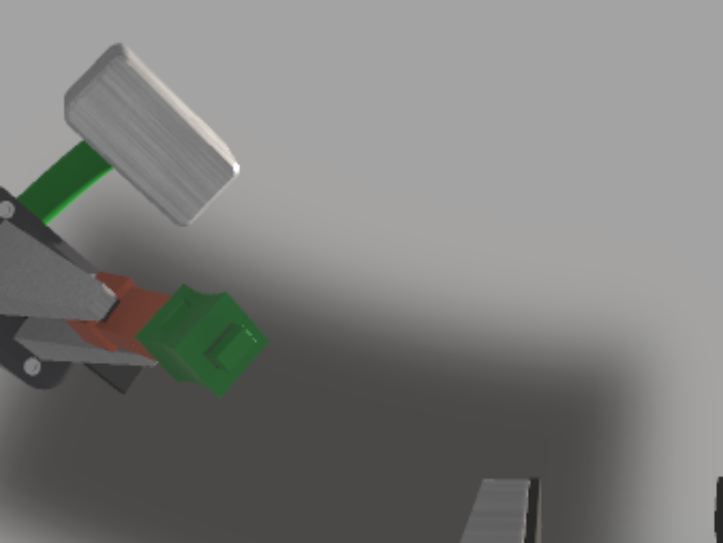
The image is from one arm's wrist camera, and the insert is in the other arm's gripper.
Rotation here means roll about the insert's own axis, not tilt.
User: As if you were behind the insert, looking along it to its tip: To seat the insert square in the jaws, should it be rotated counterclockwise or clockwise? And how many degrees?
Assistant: 7.7° clockwise
